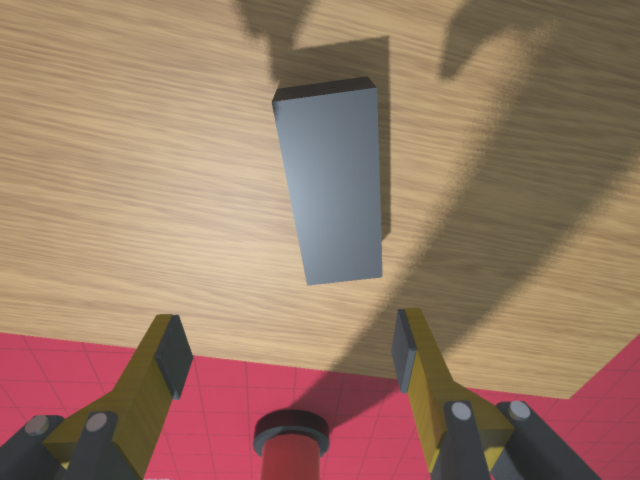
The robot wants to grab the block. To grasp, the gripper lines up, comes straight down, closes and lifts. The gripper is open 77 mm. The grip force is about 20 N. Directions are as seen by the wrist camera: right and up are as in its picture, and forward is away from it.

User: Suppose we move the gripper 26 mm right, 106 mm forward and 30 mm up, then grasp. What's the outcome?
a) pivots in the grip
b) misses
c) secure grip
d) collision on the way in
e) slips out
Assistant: c

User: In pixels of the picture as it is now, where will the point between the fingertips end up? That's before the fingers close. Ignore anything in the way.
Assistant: (342, 246)
